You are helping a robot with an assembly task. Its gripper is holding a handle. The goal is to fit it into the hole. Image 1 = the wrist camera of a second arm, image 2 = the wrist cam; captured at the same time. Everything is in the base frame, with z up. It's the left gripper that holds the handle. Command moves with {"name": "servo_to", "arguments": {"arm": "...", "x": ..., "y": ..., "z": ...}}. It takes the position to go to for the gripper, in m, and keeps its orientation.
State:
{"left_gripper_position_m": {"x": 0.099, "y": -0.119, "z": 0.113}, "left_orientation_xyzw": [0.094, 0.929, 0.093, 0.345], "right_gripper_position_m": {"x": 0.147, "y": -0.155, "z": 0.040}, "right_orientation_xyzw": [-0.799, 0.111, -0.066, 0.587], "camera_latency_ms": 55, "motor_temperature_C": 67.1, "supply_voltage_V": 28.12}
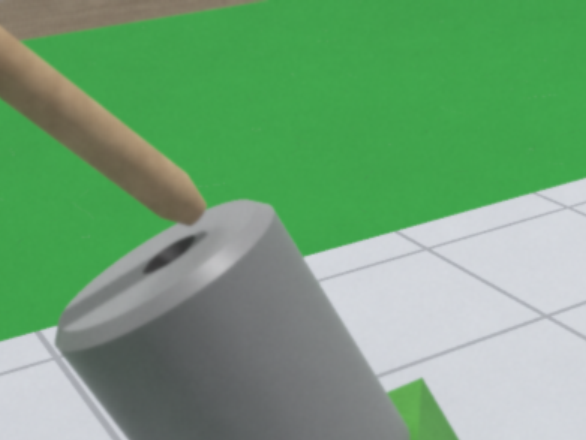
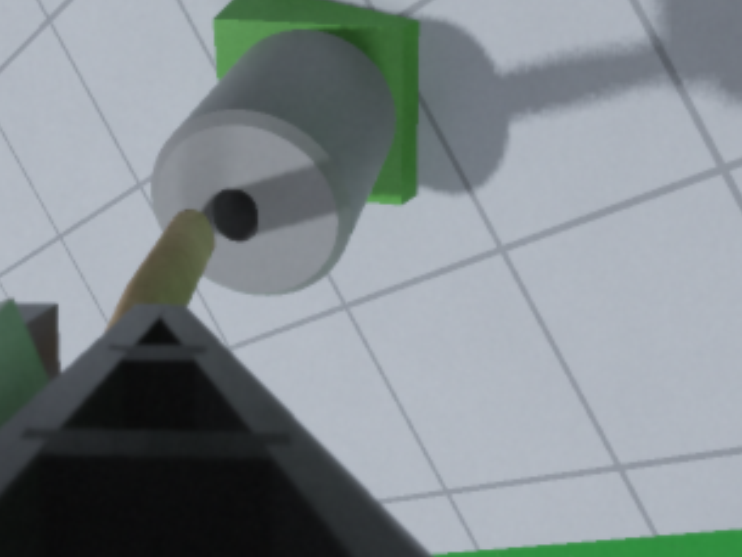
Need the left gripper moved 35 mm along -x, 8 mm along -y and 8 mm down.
{"name": "servo_to", "arguments": {"arm": "left", "x": 0.064, "y": -0.127, "z": 0.105}}
